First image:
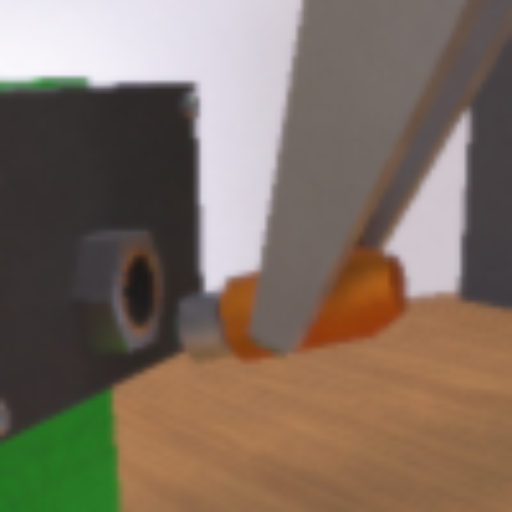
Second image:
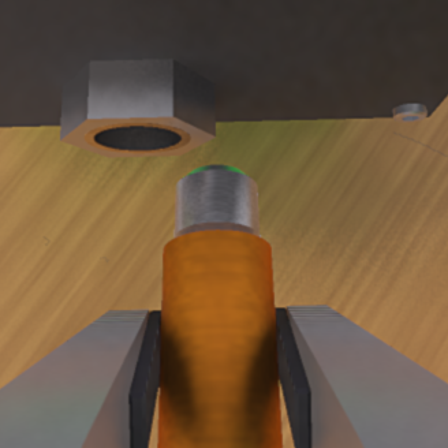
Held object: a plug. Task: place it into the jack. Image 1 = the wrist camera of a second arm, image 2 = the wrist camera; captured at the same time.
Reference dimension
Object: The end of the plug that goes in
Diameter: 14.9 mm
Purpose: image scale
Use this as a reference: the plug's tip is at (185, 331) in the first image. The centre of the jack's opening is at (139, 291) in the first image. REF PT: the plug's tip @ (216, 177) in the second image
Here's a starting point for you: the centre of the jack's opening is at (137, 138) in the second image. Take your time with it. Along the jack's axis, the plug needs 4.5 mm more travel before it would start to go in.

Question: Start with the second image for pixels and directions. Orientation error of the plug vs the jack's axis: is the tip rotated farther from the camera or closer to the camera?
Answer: Farther
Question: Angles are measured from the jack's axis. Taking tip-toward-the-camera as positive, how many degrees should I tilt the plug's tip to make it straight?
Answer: 13 degrees
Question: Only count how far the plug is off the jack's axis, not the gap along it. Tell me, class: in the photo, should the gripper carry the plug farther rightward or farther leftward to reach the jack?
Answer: It should carry it farther leftward.
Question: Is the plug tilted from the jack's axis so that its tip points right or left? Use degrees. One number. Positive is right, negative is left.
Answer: 1
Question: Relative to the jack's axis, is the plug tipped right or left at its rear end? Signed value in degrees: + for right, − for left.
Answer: -1
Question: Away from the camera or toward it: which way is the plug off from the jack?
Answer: away
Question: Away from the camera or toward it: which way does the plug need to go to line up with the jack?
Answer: toward
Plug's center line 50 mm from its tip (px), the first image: (392, 286)
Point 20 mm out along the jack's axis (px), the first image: (223, 294)
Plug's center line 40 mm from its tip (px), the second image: (219, 415)
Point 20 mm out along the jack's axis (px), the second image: (136, 258)
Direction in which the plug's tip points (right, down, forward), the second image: [-0.01, -0.83, 0.56]
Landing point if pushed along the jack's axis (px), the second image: (215, 153)
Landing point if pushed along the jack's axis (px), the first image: (167, 330)
